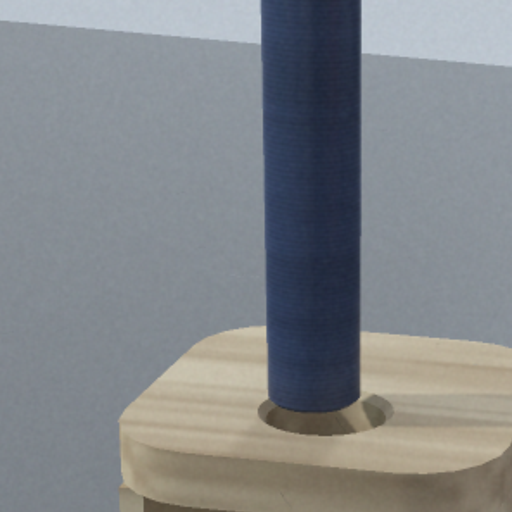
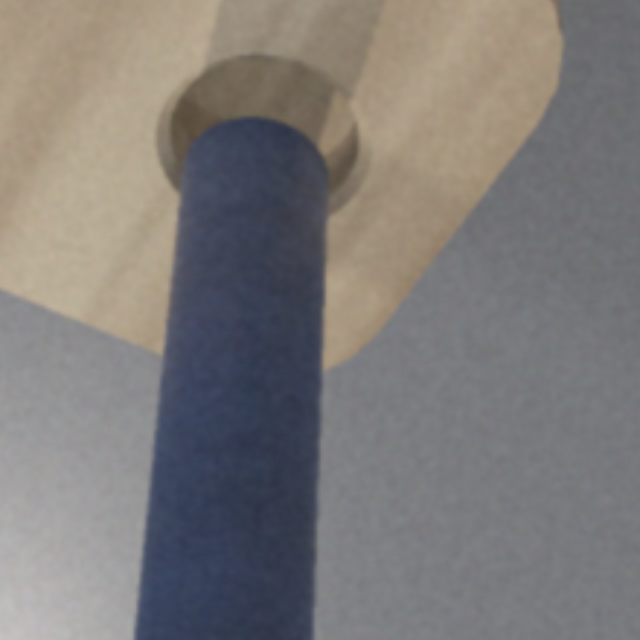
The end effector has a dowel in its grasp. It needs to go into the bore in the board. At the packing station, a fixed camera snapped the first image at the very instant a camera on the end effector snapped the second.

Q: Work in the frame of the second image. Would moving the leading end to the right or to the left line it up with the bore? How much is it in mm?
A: 0.5 mm right
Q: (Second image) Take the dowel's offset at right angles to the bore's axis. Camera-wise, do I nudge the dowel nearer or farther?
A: nearer
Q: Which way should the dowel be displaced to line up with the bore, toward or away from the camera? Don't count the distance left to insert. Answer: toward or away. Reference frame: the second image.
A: toward
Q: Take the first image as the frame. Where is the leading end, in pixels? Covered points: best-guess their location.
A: [314, 398]
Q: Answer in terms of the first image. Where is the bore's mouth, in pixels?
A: [326, 410]
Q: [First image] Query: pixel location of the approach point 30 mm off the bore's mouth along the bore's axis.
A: [325, 174]
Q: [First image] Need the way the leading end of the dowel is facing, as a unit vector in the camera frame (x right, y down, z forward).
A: [-0.04, 0.94, 0.35]
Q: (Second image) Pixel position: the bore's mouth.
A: [264, 147]
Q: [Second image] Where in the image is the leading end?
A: [256, 173]
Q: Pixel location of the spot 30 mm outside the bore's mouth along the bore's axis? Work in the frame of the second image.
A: [245, 420]
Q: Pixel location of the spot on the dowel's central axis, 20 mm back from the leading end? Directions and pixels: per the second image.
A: [244, 350]
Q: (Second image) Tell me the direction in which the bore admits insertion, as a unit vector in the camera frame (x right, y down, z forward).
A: [0.00, -0.79, 0.61]
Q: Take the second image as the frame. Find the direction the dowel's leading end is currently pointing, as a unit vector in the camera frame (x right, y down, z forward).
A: [0.00, -0.79, 0.61]
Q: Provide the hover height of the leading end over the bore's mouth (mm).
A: 1.5
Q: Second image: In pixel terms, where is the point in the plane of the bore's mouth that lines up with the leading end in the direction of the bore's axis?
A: [257, 160]
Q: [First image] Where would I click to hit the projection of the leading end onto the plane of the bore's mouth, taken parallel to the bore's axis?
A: [314, 409]
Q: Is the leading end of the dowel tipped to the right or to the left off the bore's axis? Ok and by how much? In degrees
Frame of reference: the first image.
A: 0°
